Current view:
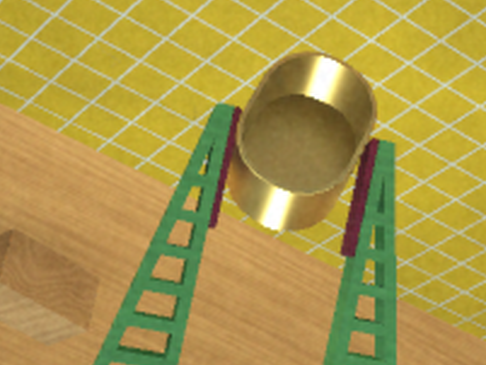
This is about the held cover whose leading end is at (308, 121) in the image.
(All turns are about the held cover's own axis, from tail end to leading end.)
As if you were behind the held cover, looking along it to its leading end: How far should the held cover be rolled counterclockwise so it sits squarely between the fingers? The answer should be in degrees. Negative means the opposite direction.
-18

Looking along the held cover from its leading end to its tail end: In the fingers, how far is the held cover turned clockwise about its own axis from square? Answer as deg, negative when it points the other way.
18
